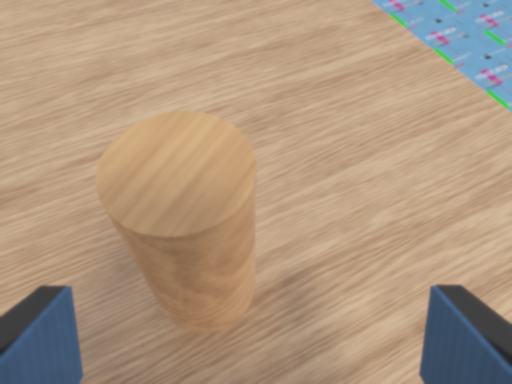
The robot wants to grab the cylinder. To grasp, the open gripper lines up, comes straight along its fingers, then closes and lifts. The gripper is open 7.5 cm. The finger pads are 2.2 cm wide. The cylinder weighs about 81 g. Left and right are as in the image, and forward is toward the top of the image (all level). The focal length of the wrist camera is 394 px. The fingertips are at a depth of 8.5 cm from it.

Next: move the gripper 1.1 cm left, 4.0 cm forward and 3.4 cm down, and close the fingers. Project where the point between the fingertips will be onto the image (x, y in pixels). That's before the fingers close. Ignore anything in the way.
(221, 242)

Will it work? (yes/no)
yes

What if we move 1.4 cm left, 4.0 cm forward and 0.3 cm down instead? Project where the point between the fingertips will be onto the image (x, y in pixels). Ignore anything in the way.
(202, 188)

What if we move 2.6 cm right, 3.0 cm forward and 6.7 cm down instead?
(318, 301)
